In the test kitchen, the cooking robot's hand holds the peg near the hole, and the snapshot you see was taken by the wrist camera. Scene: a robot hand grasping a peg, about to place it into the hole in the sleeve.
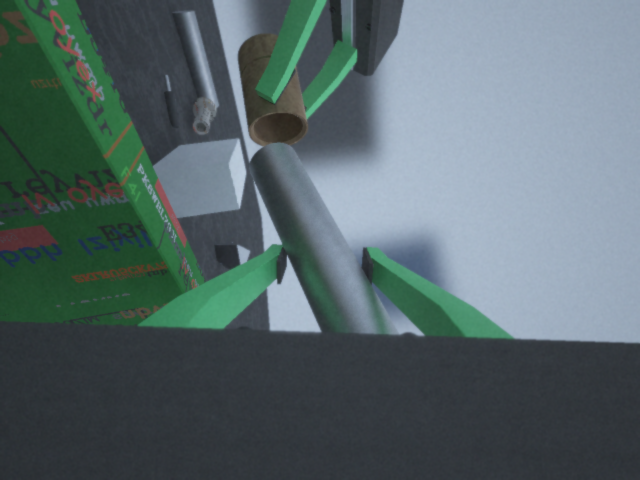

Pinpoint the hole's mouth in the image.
(278, 131)
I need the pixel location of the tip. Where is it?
(273, 163)
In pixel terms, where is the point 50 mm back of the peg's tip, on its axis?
(306, 227)
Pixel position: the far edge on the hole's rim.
(280, 144)
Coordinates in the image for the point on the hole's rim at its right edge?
(303, 128)
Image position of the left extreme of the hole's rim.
(253, 134)
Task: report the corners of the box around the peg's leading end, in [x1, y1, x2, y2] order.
[249, 142, 296, 181]
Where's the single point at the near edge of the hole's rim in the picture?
(276, 115)
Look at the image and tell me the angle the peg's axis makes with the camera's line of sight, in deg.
46.1°
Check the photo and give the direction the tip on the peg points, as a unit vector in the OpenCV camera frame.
[-0.41, -0.79, 0.46]
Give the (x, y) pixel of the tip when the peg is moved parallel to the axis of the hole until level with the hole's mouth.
(266, 123)
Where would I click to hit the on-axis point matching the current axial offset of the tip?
(285, 169)
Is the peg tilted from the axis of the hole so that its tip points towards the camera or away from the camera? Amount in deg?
away, 16.2°
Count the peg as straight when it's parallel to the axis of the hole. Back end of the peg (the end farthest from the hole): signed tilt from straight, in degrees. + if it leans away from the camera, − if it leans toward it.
-16.2°
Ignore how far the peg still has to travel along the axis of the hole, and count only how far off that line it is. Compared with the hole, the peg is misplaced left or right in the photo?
Left
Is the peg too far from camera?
No
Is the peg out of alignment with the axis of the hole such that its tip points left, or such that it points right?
left
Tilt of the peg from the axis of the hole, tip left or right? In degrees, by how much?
left, 13.3°
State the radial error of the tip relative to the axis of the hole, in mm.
12 mm
